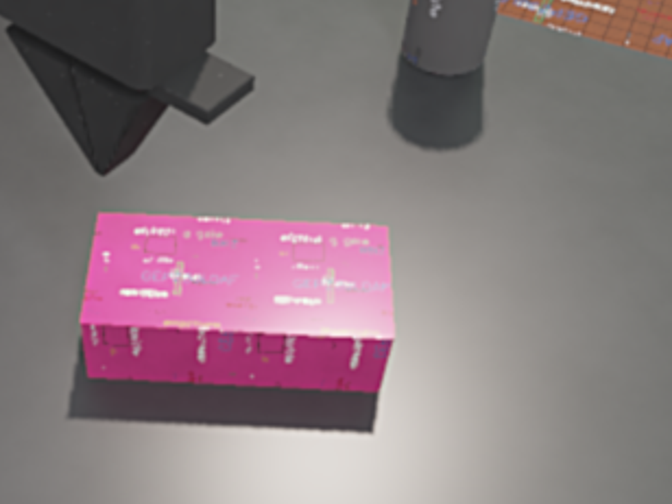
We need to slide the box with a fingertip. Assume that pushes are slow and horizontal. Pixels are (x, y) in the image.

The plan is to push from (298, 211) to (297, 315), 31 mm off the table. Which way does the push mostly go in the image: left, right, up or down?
down

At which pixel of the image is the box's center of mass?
(238, 301)

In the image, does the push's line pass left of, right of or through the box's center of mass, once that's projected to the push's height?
Right of it

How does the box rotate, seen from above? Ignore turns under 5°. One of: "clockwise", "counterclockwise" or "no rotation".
clockwise
